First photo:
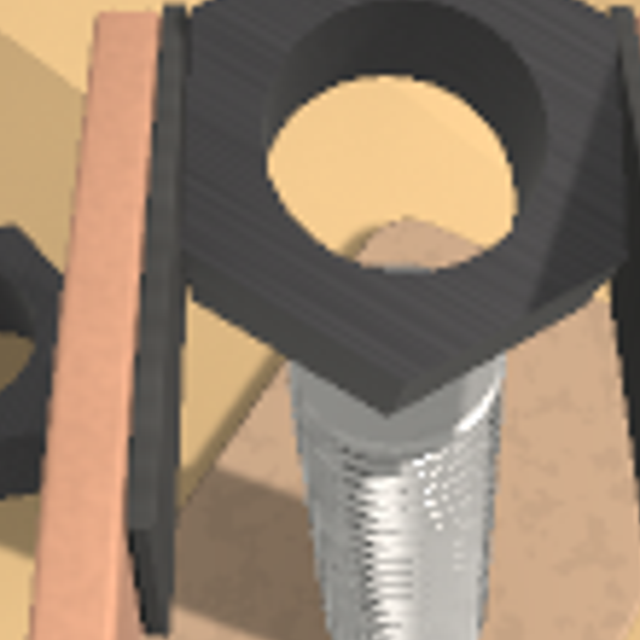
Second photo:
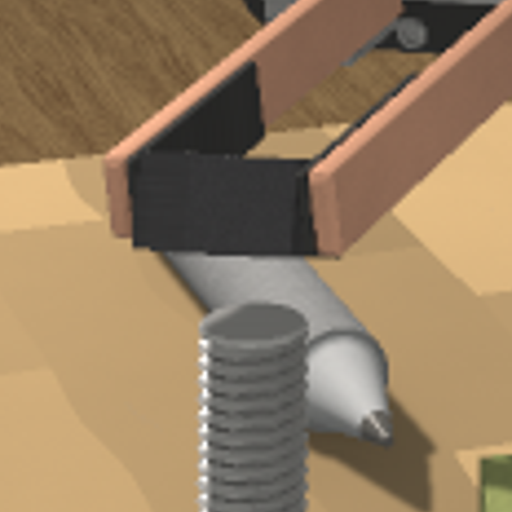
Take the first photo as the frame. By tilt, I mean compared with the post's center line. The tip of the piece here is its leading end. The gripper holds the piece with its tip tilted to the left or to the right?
The tip is tilted to the left.

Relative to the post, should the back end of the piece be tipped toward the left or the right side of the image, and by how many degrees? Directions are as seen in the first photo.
Toward the left side, 5 degrees

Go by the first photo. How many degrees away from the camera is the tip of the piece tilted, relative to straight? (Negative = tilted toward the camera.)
19°

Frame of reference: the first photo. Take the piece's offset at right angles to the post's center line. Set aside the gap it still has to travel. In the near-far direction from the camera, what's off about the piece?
It's too far from the camera.

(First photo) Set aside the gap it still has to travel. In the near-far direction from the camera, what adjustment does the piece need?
Move it nearer the camera.

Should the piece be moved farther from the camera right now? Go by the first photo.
No
